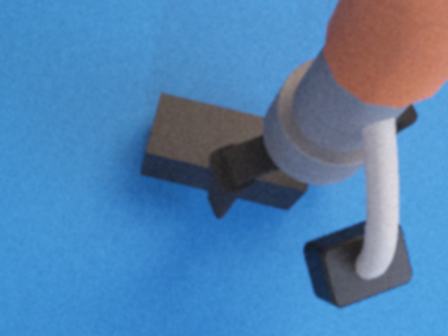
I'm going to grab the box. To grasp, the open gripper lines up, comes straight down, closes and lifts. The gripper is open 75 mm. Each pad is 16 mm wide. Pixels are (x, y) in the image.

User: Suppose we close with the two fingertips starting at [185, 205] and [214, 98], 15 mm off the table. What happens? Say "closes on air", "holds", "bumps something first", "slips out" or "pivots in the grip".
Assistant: holds
